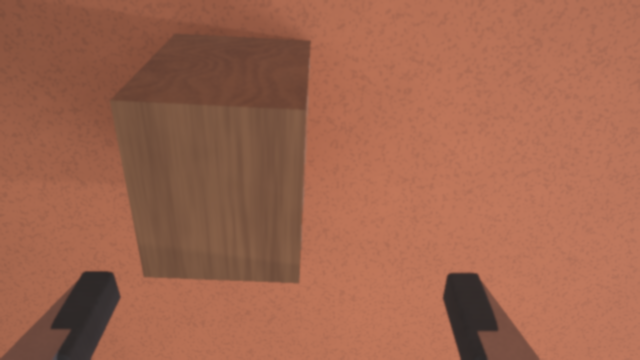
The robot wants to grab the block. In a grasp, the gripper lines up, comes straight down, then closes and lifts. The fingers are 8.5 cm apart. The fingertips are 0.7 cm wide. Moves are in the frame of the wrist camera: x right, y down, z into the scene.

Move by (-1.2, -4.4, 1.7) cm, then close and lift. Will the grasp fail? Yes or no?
No
